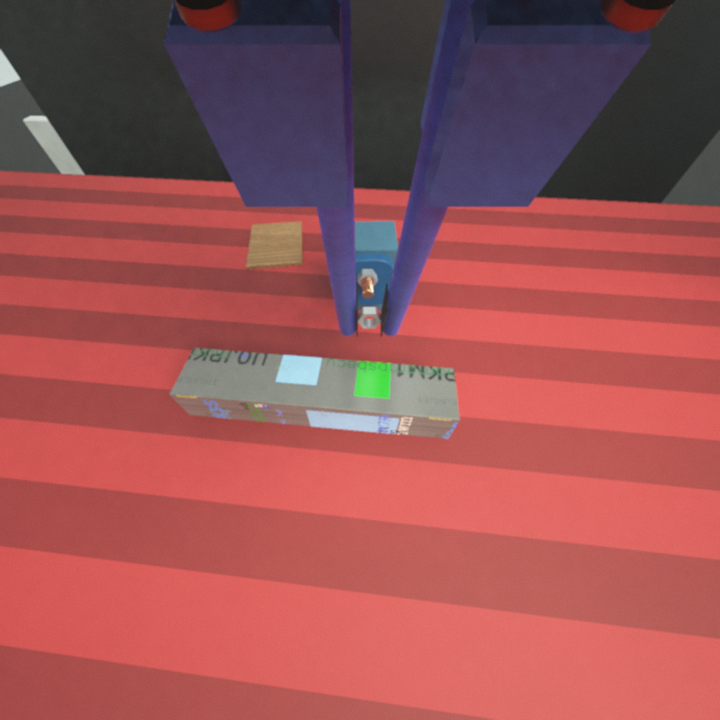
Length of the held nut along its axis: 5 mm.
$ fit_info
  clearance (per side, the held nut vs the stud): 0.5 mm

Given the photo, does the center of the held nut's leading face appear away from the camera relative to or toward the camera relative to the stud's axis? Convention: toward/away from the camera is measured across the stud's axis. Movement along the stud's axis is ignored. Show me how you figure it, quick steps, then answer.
Leading end at x=369, y=313, stud at x=367, y=294
Gap along the axis ≈ 20.6 mm
Pushed straight on, it lands at x=368, y=285
Its miss has a component of 9.8 px toward the camera
Scale that way ≈ 1.44 px/mm
Offset = 9.8 / 1.44 = 6.8 mm
Answer: Toward
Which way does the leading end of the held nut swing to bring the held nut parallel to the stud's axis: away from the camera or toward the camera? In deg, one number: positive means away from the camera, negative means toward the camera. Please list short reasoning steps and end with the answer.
If it were straight, the held nut would be seen about 46° from end-on
It's seen about 44° from end-on
Its tail end leans 46 - 44 = 2° toward the camera, so its leading end points away from the camera
Answer: -2
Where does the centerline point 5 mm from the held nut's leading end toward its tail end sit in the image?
x=369, y=321
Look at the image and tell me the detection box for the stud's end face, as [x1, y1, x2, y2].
[362, 290, 373, 298]
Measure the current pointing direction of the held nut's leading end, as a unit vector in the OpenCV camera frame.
[0.00, -0.78, 0.63]
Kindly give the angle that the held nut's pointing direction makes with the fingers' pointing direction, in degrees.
65 degrees
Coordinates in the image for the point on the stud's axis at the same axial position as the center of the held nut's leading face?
x=369, y=323
